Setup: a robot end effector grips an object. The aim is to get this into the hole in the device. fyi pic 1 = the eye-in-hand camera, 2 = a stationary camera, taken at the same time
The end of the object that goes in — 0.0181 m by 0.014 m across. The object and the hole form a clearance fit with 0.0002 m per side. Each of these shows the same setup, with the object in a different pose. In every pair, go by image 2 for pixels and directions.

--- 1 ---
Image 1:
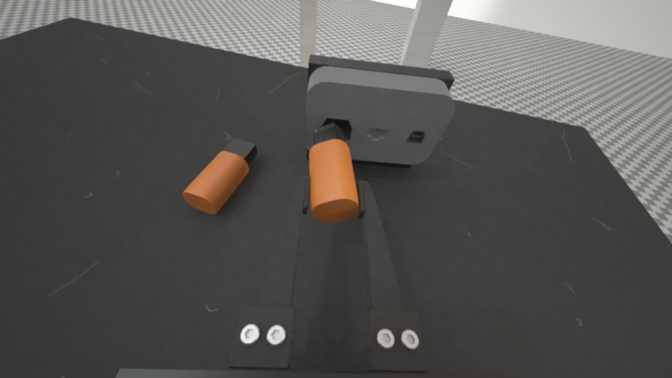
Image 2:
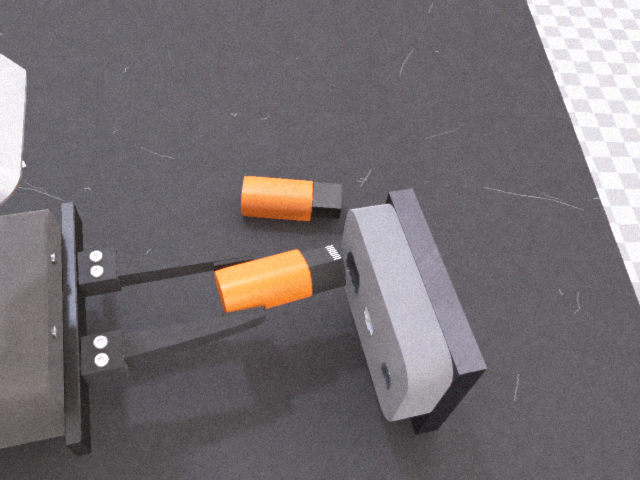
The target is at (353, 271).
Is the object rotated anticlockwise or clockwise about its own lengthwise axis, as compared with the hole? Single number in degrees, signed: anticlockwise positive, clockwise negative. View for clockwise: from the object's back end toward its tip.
24
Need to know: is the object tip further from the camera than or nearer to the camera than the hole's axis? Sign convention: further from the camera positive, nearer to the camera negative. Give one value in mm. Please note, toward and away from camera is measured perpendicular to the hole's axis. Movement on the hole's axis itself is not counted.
2.8

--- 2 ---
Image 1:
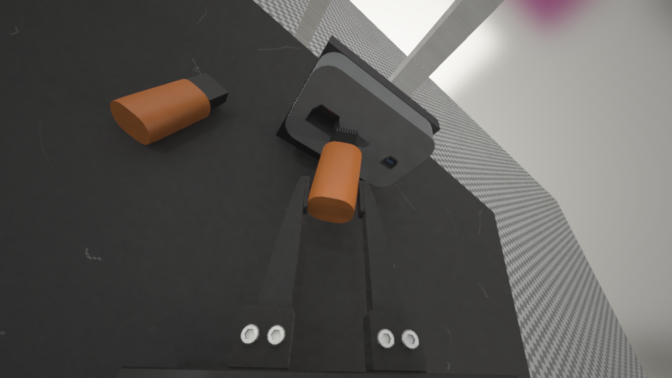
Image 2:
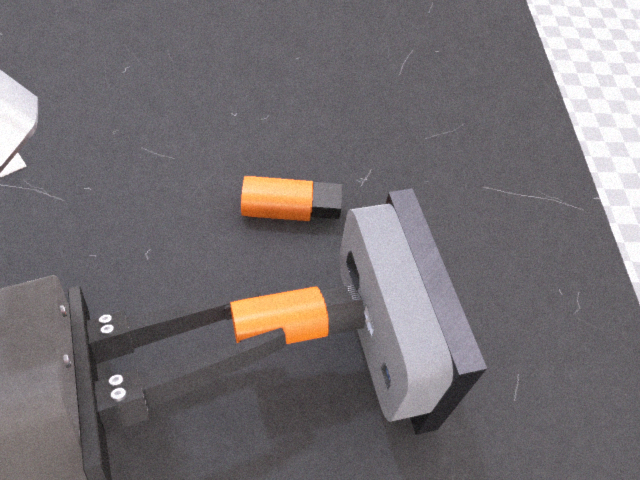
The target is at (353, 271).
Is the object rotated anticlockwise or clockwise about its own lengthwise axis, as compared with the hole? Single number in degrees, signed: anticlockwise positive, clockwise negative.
27
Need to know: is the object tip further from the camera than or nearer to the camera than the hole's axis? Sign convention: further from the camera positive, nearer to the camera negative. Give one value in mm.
-6.4

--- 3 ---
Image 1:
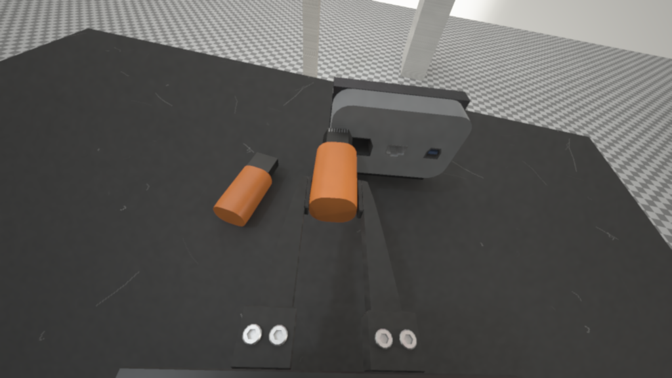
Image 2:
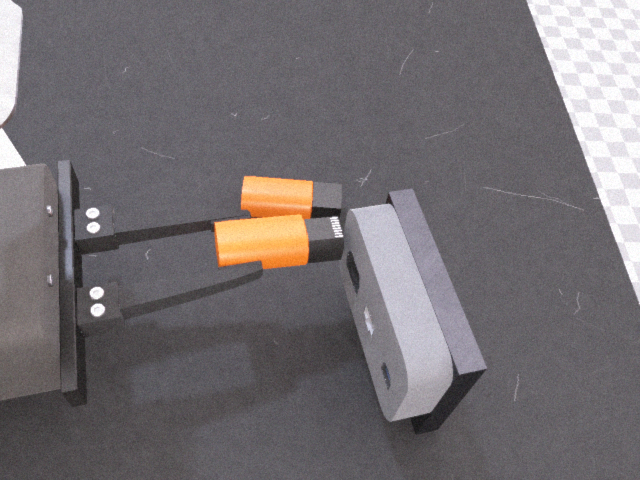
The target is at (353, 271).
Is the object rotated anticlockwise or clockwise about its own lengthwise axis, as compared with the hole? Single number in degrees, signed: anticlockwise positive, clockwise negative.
3

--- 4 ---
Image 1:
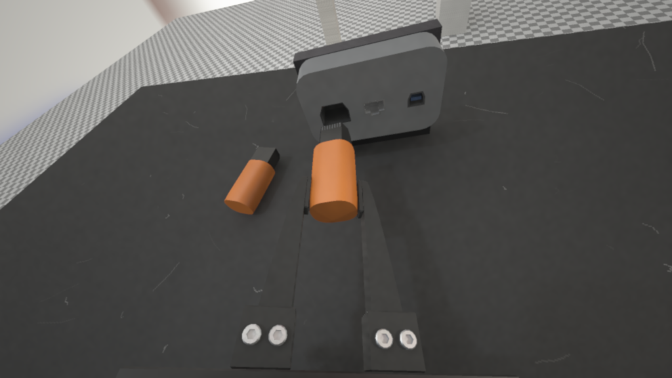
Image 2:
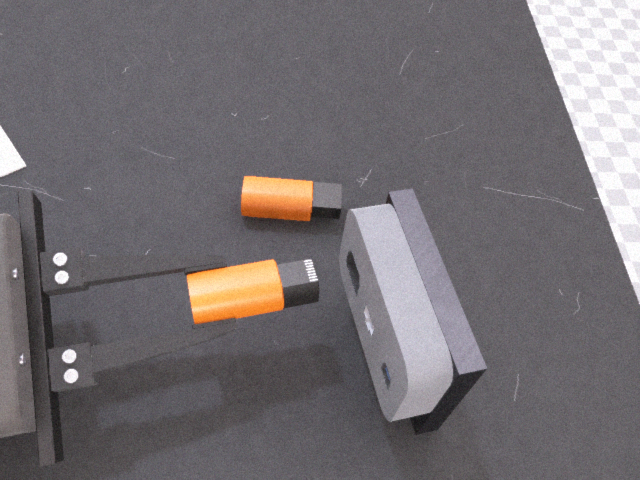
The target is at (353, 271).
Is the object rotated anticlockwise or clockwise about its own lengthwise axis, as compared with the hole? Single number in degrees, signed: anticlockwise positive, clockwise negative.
3
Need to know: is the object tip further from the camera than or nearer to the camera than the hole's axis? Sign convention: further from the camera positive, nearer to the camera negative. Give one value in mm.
0.0

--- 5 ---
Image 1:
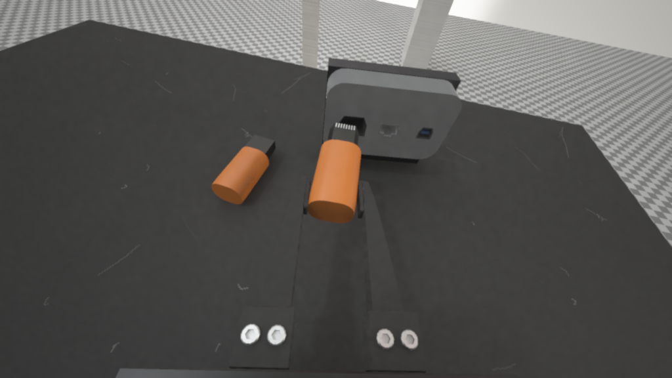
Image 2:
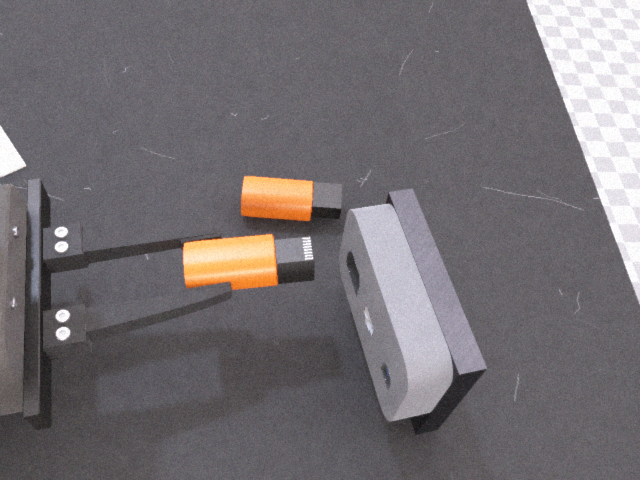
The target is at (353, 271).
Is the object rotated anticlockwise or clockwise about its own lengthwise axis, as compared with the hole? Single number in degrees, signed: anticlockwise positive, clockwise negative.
0
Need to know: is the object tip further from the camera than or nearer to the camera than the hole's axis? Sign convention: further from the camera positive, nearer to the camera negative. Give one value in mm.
-3.6
